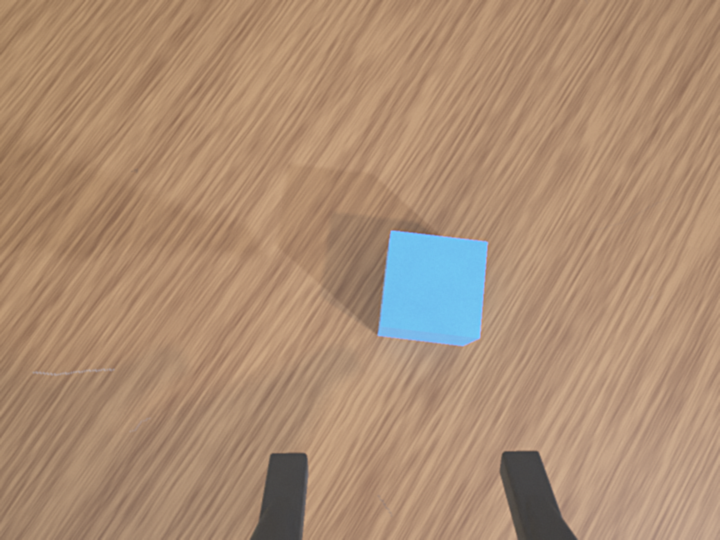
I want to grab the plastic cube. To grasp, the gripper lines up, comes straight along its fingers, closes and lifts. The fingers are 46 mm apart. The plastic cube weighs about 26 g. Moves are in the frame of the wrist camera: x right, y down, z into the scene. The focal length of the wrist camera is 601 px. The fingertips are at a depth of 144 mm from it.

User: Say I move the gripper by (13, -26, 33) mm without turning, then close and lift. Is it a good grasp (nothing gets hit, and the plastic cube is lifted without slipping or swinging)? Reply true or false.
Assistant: false

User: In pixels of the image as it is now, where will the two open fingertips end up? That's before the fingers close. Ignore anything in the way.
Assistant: (362, 340) and (518, 339)
